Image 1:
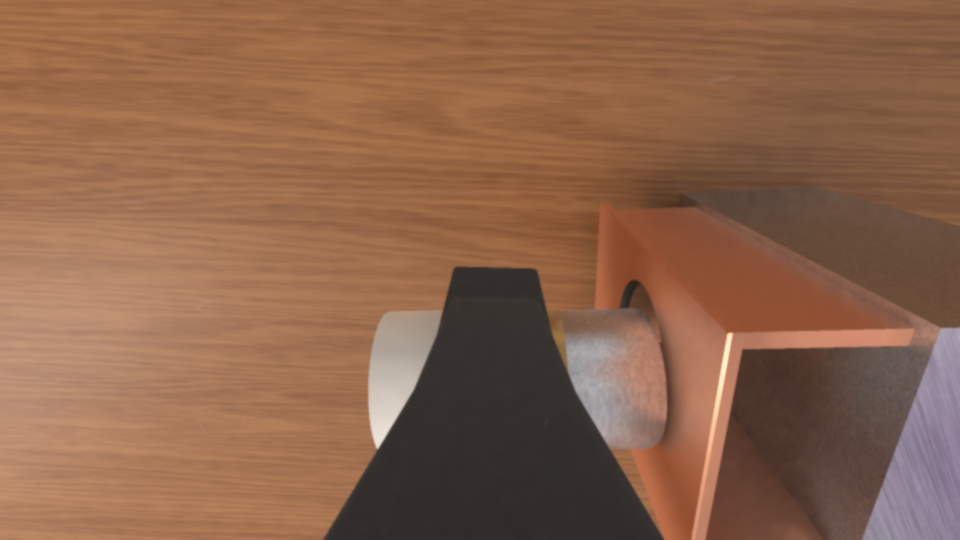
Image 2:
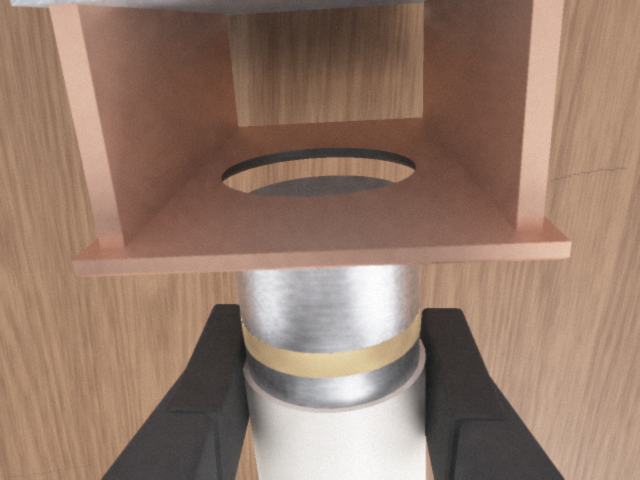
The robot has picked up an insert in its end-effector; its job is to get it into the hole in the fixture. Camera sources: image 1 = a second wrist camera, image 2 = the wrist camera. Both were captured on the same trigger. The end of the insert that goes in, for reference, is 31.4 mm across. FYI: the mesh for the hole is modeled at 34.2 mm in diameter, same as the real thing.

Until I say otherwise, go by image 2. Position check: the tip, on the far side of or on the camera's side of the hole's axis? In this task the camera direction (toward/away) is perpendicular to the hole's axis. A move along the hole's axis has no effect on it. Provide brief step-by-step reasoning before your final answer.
Image 2: tip at (322, 200), hole at (319, 180)
Image 1: tip at (644, 375), hole at (637, 351)
Let g be the gap along the axis, d the offset away from image 2's camera, and s the offset to the right in image 2
s ≈ 0.3 mm
In image 2 it looks 3.2 mm out along the axis: 0.97 g - 0.26 d = 3.2
In image 1 it looks 5.5 mm across the axis (down is positive): -0.57 d + 0.82 s = 5.5
Solving: g = 0.8 mm, d = -9.2 mm
So: Camera's side
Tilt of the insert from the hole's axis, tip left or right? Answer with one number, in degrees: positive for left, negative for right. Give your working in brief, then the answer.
Tip at (322, 200)
50 mm back along its center line: (339, 440)
If it were straight, that would be at (336, 443)
The difference has a component of 3.7 px right
At about 5.07 px/mm, that's 3.7 / 5.07 = 0.7 mm
Its tail end leans asin(0.7 / 50) = 1° that way, so its tip points left
So: 1
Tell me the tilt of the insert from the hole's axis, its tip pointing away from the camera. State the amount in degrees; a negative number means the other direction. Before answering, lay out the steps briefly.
Tip at (322, 200)
50 mm back along its center line: (339, 440)
If it were straight, that would be at (336, 443)
The difference has a component of 2.6 px away from the camera
At about 3.54 px/mm, that's 2.6 / 3.54 = 0.7 mm
Its tail end leans asin(0.7 / 50) = 1° that way, so its tip points towards the camera
So: -1
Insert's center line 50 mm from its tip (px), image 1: (431, 380)
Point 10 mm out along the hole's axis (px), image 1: (596, 352)
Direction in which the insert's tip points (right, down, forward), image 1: [1.00, -0.04, -0.07]
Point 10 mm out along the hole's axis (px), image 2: (322, 233)
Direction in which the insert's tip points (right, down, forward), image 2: [-0.07, -0.92, -0.38]
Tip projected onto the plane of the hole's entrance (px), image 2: (321, 195)
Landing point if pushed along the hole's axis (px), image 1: (648, 375)
